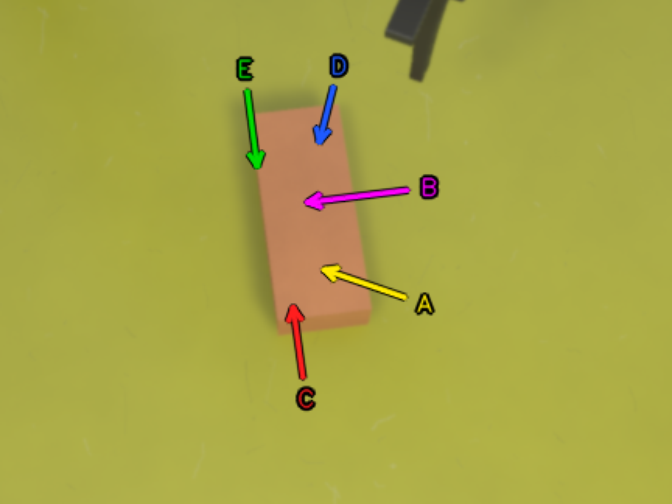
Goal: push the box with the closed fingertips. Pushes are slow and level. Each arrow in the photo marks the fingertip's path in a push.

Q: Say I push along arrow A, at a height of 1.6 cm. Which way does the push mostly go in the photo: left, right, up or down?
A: left

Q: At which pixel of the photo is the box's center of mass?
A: (308, 218)

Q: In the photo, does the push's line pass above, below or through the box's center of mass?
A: Below it

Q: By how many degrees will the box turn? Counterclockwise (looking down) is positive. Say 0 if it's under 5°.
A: -18
